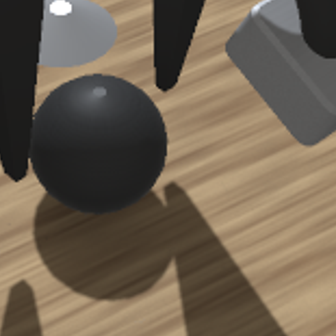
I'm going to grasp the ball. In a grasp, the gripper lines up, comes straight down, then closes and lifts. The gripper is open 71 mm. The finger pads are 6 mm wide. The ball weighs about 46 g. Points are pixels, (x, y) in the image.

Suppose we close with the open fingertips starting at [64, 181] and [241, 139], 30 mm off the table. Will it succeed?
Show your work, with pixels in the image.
Way in: a finger hits the ball at [61, 166].
Answer: No
